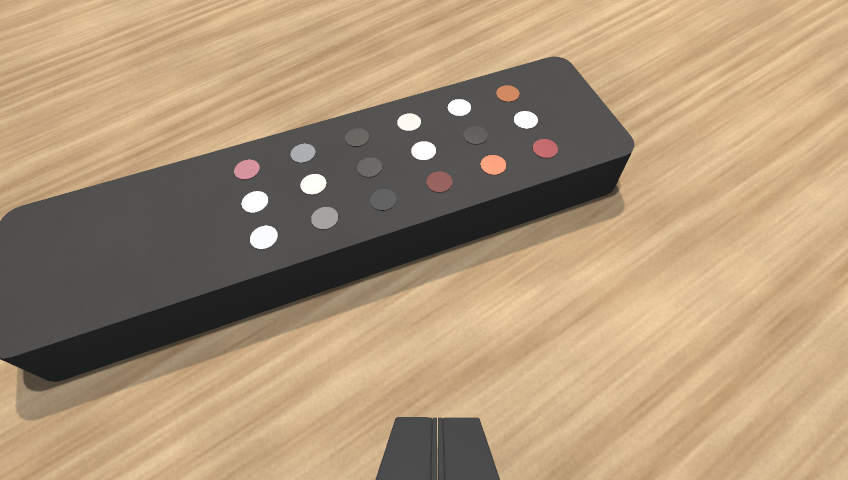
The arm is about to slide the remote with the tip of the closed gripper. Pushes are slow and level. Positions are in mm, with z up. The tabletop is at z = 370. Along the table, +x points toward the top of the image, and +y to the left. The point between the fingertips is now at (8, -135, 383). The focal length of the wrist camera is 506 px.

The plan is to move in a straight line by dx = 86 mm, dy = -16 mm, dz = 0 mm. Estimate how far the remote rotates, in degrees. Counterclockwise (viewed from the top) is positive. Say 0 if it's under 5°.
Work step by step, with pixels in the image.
The push goes from (437, 456) to (488, 144).
In the image, it goes mostly up.
The center of mass is at (333, 199). Projected to the push's height, it's at (331, 192).
The push's line passes right of the center of mass.
Pushing up, right of the center of mass, turns it counterclockwise.
Answer: 19
